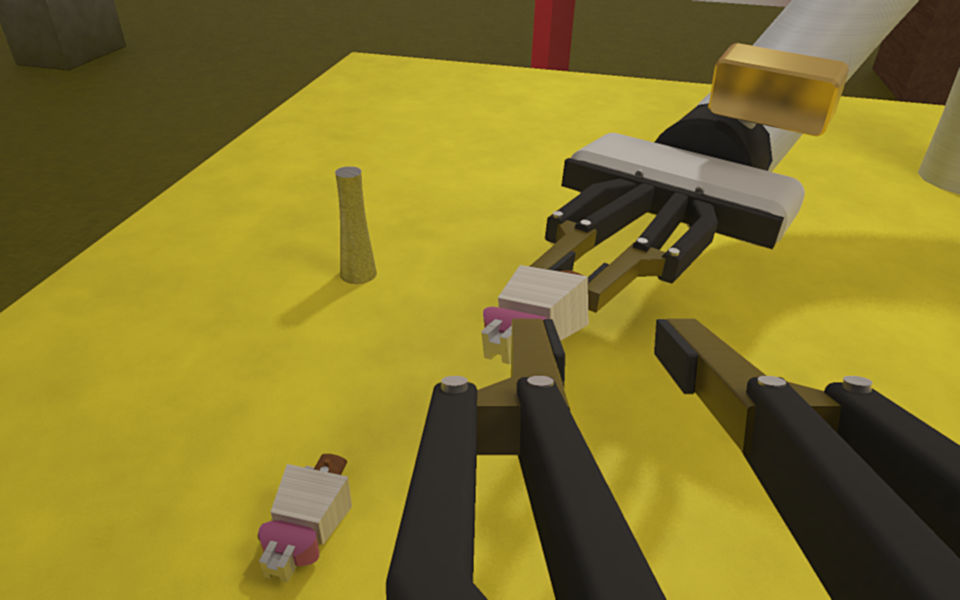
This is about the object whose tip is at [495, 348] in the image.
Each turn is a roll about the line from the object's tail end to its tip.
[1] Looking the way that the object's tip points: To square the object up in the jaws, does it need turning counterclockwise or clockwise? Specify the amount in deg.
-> counterclockwise, 10°

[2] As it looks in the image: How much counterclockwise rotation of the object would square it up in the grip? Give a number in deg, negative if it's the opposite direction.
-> -10
